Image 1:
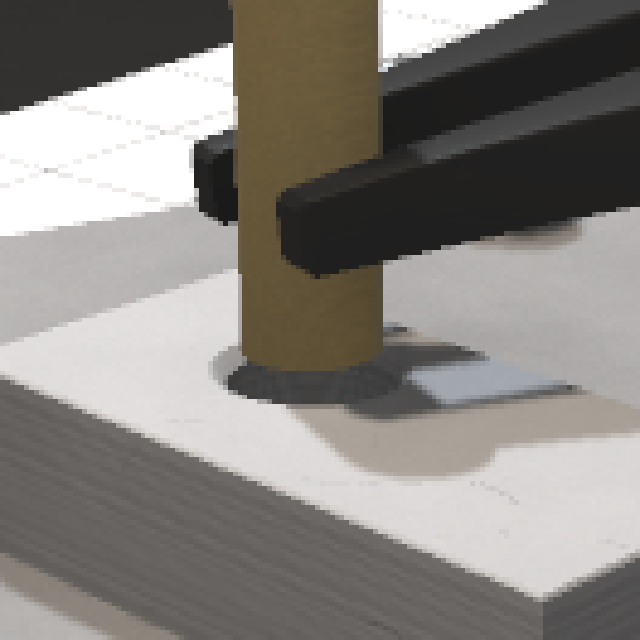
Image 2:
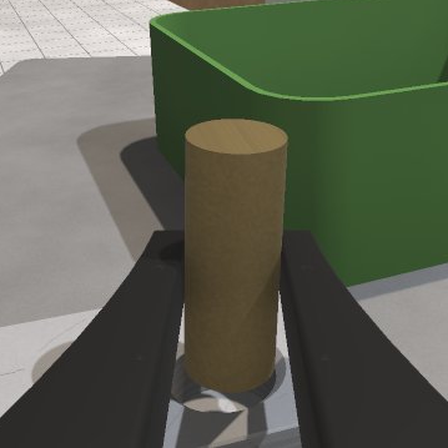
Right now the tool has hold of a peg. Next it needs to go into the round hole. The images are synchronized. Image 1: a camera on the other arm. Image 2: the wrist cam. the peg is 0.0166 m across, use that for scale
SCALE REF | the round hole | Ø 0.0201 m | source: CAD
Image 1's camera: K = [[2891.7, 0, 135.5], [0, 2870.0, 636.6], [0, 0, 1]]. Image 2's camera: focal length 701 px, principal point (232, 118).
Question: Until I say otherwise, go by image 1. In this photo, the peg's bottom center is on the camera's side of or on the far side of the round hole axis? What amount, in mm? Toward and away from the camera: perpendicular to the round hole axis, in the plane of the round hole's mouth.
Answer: Far side, 1.7 mm
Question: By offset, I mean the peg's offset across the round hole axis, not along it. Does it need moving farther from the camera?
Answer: No.
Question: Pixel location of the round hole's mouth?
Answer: (311, 368)
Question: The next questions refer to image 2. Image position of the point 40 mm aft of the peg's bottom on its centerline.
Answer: (235, 157)
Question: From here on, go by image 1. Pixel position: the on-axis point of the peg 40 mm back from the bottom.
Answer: (306, 9)
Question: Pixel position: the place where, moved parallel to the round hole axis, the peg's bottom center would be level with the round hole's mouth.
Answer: (311, 362)
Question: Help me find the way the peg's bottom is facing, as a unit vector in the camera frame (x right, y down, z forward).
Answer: [0.04, 0.91, 0.41]
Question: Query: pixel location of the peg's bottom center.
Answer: (311, 348)
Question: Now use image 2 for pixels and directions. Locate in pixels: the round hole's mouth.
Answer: (221, 366)
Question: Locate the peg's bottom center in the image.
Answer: (229, 361)
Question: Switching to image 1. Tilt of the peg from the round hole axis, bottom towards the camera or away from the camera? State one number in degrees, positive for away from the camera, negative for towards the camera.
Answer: -2.9
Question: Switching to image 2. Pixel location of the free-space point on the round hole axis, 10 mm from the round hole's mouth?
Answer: (219, 320)
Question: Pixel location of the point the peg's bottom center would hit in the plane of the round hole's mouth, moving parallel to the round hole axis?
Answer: (229, 369)
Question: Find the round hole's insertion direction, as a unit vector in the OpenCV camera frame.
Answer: [0.03, 0.95, 0.32]
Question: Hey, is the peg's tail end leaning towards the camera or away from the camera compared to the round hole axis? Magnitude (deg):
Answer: Towards, 0.3°
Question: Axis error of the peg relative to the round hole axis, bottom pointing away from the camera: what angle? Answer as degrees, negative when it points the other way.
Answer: 0.3
